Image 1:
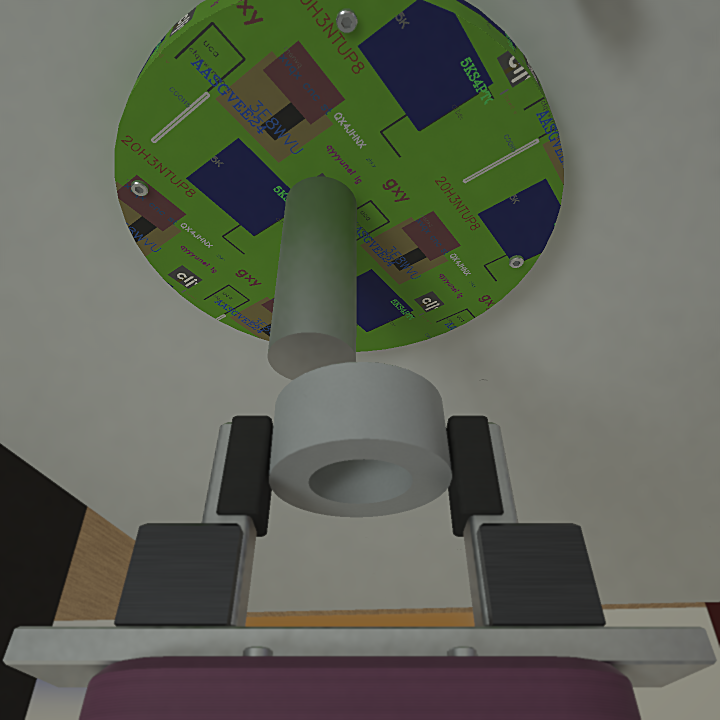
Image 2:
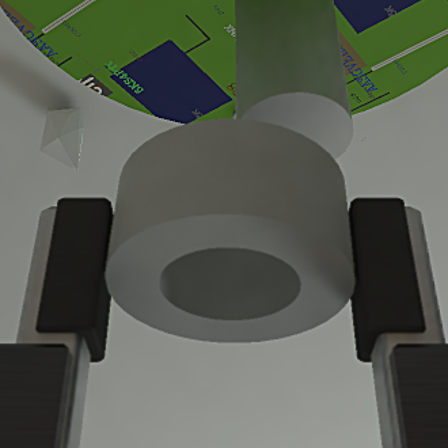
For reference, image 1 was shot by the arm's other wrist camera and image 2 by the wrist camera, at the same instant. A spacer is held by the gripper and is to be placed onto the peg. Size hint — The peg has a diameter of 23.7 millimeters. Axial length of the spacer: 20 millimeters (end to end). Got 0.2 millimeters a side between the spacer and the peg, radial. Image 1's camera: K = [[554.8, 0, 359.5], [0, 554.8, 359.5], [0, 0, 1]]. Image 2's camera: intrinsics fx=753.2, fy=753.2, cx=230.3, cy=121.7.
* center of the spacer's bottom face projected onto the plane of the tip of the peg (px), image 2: [231, 132]
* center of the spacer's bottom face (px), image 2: [232, 193]
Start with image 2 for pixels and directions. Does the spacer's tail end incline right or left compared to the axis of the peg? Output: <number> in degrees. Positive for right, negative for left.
-1
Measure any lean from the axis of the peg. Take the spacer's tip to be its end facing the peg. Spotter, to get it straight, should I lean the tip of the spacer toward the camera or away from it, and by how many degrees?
Away from the camera, 2°
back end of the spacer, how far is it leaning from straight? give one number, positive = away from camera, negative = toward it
+2°
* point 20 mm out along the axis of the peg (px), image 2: [300, 214]
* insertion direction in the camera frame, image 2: [0.00, -0.72, 0.69]
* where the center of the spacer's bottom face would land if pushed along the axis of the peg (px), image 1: [359, 360]
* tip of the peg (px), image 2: [294, 134]
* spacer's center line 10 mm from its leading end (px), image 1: [359, 446]
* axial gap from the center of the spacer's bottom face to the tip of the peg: 15.6 mm
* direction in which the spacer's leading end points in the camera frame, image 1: [-0.02, -0.80, 0.60]
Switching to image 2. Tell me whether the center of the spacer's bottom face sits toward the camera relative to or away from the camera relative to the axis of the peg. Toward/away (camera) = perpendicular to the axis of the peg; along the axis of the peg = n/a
toward
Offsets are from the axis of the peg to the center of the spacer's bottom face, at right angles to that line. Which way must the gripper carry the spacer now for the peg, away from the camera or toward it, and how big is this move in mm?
Away from the camera, 1.3 mm.
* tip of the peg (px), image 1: [312, 359]
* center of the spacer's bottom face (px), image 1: [359, 411]
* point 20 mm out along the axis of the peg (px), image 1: [308, 425]
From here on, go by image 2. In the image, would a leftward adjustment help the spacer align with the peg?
No
